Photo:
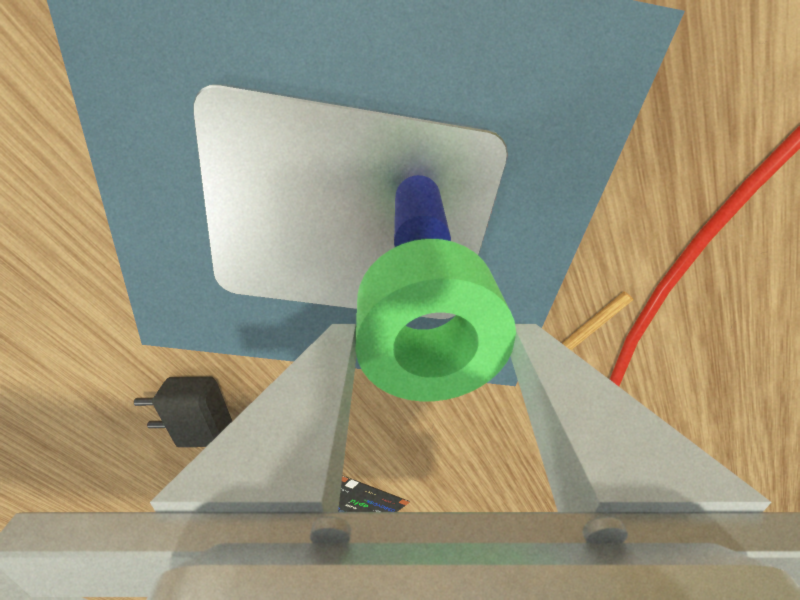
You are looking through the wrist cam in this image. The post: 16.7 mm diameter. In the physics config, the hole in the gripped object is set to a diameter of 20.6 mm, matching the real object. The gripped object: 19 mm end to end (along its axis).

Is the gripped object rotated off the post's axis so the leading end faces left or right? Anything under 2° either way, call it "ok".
left

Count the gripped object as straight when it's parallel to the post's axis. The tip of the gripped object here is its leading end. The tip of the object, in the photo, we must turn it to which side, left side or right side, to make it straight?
right

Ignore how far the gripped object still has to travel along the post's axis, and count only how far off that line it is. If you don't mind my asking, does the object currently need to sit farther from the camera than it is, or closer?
closer

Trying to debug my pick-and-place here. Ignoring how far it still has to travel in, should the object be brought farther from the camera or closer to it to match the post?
Closer

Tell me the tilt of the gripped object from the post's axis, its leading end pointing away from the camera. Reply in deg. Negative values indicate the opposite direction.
-1

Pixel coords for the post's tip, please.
(422, 242)

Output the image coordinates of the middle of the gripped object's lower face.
(426, 300)

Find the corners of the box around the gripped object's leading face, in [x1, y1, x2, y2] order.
[357, 238, 494, 352]

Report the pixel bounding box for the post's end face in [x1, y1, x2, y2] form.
[394, 215, 450, 267]

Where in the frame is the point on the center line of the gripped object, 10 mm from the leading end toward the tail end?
(430, 322)

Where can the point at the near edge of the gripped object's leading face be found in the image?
(420, 239)

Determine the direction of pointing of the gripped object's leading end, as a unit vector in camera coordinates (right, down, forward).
[-0.07, -0.57, 0.82]

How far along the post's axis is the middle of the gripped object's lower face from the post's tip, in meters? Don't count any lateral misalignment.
0.0135 m

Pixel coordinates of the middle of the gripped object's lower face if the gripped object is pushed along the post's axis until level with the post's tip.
(423, 276)

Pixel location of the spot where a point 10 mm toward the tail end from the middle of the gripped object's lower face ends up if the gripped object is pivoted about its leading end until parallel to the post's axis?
(428, 322)
